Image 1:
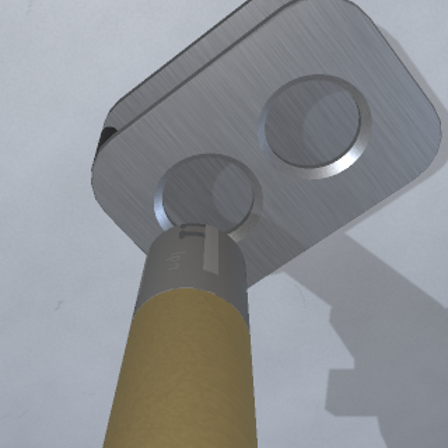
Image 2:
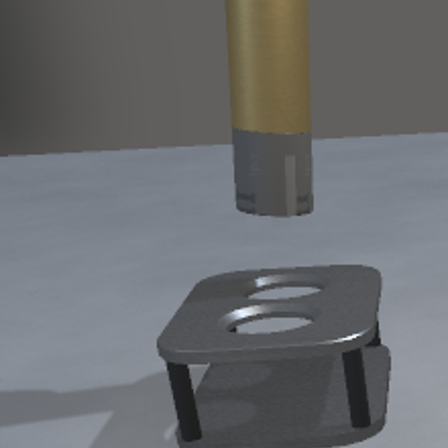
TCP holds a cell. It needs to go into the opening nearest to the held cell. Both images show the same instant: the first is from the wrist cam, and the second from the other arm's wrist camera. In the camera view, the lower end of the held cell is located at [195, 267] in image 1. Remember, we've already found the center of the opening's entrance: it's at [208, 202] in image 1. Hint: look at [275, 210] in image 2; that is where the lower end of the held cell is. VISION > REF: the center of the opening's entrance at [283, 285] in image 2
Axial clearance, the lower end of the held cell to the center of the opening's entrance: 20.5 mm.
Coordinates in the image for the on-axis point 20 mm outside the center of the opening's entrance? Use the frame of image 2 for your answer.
[272, 215]

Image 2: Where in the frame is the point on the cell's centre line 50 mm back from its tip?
[267, 18]

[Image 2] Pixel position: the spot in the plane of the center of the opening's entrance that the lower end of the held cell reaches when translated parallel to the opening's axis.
[286, 281]

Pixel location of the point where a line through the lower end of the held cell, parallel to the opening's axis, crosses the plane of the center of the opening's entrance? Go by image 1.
[191, 214]

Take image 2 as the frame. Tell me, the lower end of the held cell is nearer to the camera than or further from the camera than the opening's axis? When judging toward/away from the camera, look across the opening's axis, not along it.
Further

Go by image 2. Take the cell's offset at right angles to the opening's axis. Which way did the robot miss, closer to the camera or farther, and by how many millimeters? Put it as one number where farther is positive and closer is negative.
+5.0 mm

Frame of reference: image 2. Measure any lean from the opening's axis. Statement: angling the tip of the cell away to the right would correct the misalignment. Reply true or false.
true

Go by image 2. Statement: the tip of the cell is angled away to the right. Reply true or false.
false
